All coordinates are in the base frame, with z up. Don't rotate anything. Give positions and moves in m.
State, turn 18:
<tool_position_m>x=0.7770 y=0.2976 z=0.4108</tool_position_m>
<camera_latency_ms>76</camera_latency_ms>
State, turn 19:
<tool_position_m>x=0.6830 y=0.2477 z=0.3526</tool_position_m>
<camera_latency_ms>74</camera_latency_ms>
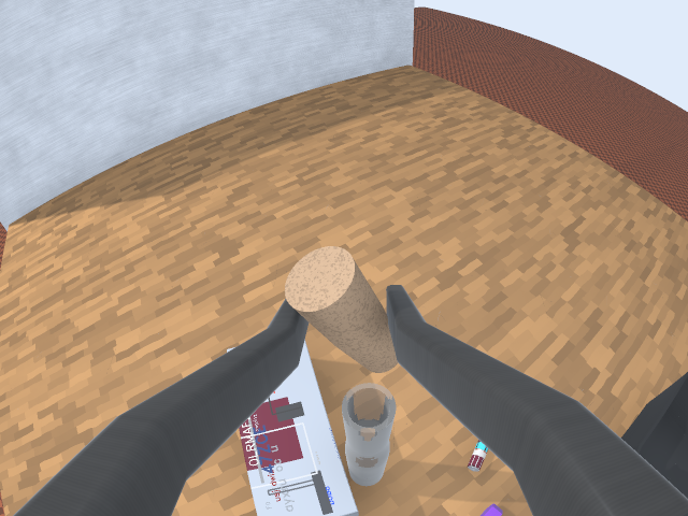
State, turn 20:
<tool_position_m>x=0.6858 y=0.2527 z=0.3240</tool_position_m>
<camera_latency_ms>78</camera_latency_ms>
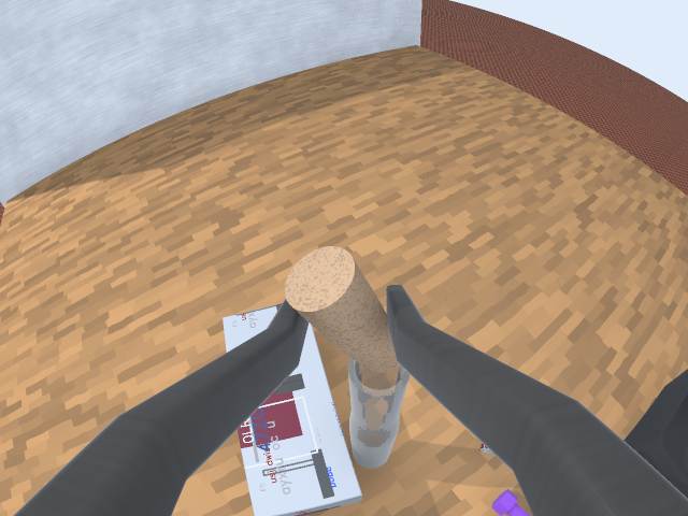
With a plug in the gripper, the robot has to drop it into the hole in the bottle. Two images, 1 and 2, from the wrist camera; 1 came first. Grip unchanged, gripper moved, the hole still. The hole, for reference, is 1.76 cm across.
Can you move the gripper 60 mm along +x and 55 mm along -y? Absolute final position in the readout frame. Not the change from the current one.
x=0.7458 y=0.1977 z=0.3240
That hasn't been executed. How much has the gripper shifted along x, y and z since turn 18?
x=-0.0912 y=-0.0449 z=-0.0868
